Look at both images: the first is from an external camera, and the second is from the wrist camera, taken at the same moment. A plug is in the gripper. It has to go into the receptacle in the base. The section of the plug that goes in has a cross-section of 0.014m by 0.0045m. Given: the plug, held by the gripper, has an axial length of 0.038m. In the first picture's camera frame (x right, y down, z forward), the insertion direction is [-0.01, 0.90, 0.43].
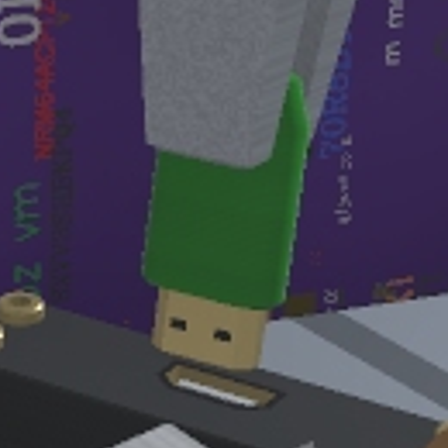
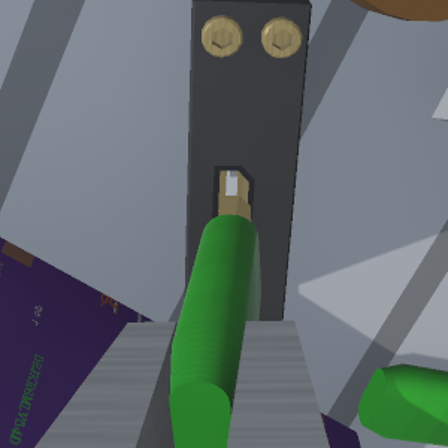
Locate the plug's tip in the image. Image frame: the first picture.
x=202, y=357
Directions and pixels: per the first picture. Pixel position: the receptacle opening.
x=217, y=387
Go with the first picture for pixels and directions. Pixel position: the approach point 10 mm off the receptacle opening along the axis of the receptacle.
x=219, y=318
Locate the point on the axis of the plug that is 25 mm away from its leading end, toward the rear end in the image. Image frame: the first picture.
x=228, y=169
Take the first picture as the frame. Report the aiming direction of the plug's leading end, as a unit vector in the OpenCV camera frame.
[-0.12, 0.95, 0.28]
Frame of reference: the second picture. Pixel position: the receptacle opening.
x=232, y=206
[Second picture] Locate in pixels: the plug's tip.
x=239, y=229
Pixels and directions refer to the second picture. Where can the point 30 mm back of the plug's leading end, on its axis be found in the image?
x=213, y=371
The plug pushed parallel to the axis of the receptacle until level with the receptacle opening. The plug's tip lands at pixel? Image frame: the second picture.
x=237, y=214
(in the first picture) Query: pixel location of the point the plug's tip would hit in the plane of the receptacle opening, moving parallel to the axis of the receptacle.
x=201, y=386
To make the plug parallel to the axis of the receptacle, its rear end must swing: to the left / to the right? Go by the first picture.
Left
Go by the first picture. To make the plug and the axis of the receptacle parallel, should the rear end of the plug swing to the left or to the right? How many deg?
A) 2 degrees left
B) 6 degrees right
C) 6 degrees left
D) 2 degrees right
C
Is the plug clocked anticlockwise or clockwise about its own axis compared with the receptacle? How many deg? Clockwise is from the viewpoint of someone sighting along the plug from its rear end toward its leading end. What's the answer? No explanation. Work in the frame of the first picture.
Anticlockwise, 6 degrees
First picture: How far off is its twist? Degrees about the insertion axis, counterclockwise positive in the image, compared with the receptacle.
+6
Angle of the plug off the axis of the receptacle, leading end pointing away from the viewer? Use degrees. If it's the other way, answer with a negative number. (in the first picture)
-9
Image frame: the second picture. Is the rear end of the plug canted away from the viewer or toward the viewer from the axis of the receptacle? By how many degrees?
Toward, 2 degrees
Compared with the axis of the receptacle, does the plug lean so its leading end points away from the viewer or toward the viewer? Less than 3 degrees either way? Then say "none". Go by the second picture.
none
